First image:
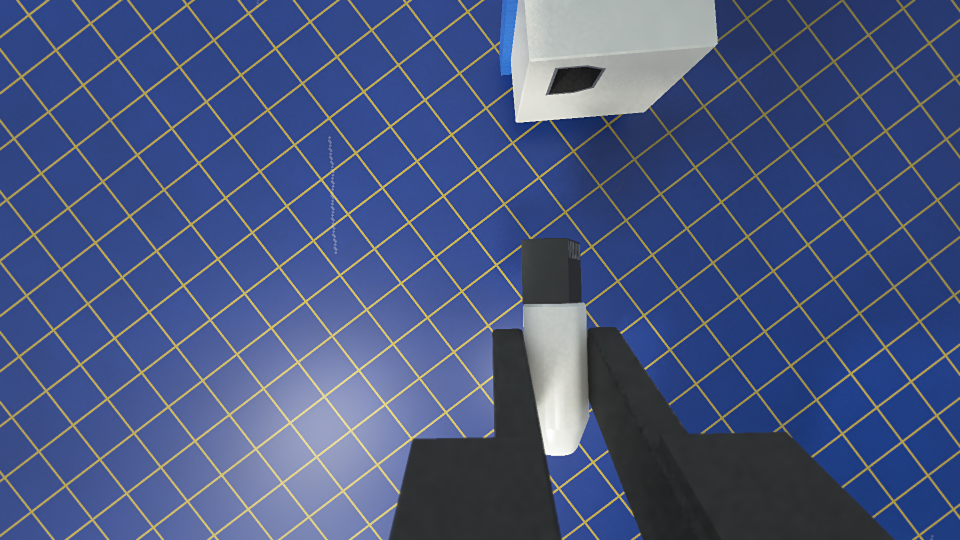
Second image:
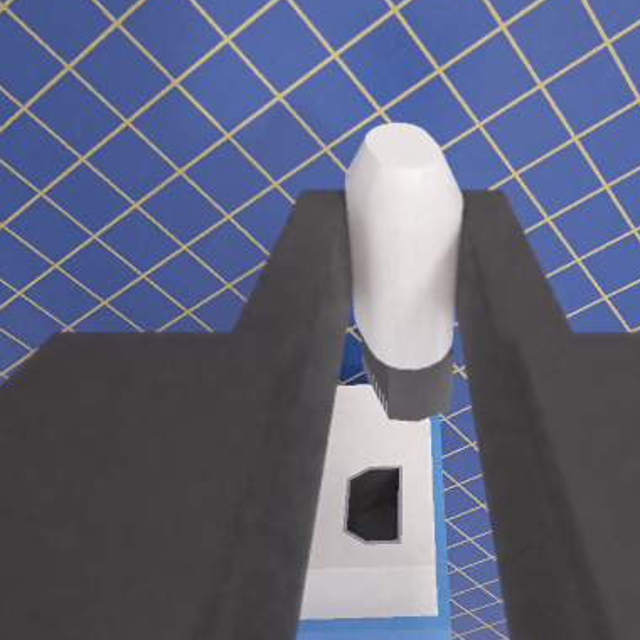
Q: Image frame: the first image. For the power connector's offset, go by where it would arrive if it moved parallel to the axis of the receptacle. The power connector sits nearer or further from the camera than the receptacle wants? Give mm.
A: Nearer, 3.3 mm.

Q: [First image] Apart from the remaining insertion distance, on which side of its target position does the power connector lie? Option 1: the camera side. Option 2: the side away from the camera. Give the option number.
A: 1

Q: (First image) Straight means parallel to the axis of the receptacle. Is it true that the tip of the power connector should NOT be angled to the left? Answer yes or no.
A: no

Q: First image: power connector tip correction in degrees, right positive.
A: -3

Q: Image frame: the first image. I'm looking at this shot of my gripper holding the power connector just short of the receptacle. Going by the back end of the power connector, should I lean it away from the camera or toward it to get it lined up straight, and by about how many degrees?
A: Away from the camera, 5°

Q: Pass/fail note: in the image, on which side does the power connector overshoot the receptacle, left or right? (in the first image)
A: Left

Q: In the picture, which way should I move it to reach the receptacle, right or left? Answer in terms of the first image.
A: right
